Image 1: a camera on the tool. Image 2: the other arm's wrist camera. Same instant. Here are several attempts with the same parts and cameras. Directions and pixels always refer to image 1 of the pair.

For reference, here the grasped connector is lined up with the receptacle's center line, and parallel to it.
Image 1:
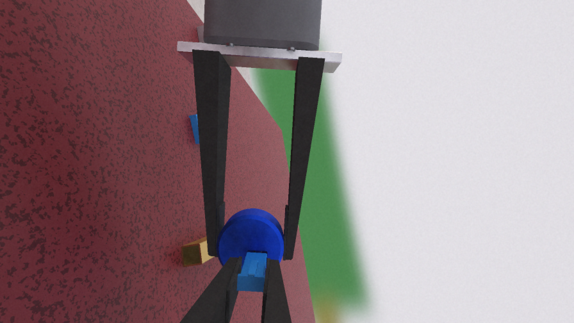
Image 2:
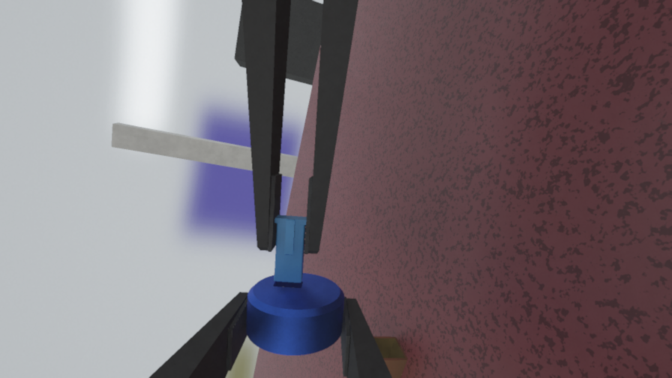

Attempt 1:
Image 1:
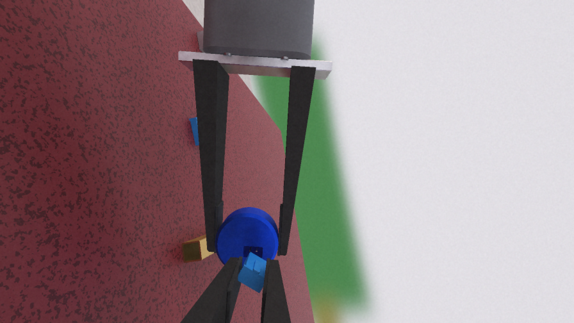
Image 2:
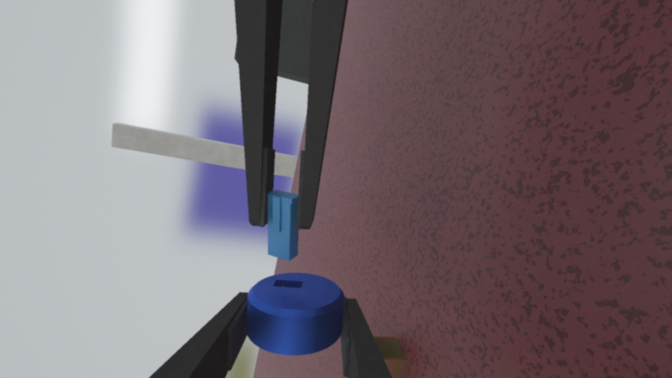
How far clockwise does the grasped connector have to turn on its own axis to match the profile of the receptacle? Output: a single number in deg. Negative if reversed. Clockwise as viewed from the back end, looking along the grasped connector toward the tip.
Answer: -27
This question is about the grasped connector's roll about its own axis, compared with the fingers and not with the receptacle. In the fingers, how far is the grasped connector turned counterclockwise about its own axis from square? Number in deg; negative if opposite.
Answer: -27
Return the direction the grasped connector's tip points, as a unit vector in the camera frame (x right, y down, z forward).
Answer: [-0.04, 0.08, 1.00]
